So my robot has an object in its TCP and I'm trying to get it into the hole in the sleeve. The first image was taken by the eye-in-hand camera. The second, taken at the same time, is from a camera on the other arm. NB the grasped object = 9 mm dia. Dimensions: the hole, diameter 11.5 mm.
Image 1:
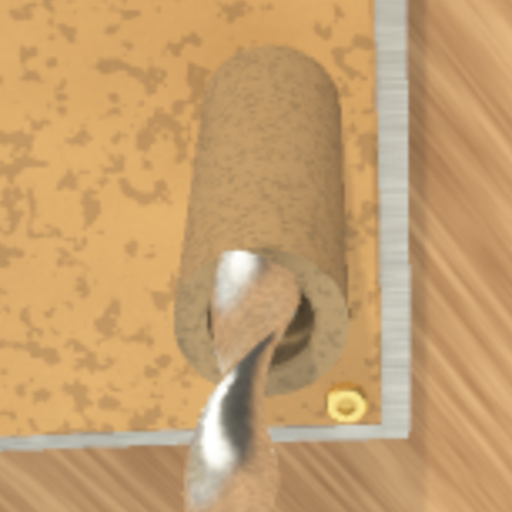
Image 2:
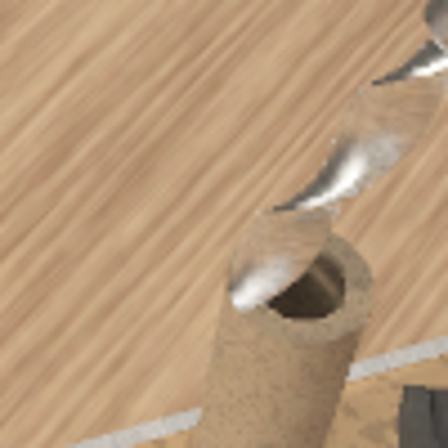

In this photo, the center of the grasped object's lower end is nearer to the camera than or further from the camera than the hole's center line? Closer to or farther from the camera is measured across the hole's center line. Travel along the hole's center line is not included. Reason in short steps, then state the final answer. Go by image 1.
Image 1: leading end at (259,270), hole at (261,324)
Image 2: leading end at (244,284), hole at (301,281)
Let g be the gap along the axis, d the offset away from image 1's camera, and s the offset to the right in image 1
s ≈ -0.4 mm
In image 1 it looks -5.6 mm out along the axis: 0.52 g + 0.85 d = -5.6
In image 2 it looks -6.6 mm across the axis (right is positive): 0.86 d - 0.51 s = -6.6
Solving: g = 2.2 mm, d = -7.9 mm
Final answer: Nearer

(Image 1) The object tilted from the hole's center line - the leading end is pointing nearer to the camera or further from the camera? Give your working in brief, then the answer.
Leading end at (259,270)
20 mm back along its center line: (238,429)
If it were straight, that would be at (253,376)
The difference has a component of 62.2 px further from the camera
At about 8.76 px/mm, that's 62.2 / 8.76 = 7.1 mm
Its back end leans asin(7.1 / 20) = 21° that way, so its leading end points nearer to the camera
Final answer: Nearer

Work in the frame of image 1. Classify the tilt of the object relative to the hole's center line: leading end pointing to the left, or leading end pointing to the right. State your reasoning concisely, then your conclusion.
Leading end at (259,270)
20 mm back along its center line: (238,429)
If it were straight, that would be at (253,376)
The difference has a component of 13.2 px to the left
At about 10.68 px/mm, that's 13.2 / 10.68 = 1.2 mm
Its back end leans asin(1.2 / 20) = 3° that way, so its leading end points to the right
Final answer: Right
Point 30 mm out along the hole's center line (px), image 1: (252,495)
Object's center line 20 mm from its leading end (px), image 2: (327,186)
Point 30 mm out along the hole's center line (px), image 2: (343,121)
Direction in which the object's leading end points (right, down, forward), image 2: [-0.42, 0.56, 0.71]
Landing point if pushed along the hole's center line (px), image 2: (242,295)
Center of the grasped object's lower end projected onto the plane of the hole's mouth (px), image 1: (260,259)

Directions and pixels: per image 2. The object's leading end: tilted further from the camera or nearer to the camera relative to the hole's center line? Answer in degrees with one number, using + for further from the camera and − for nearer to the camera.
-7

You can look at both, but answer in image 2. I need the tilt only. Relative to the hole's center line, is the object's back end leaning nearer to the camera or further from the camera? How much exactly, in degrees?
7° further

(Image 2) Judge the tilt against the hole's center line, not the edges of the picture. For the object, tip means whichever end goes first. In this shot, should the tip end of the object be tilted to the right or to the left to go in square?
It should be tilted to the right.
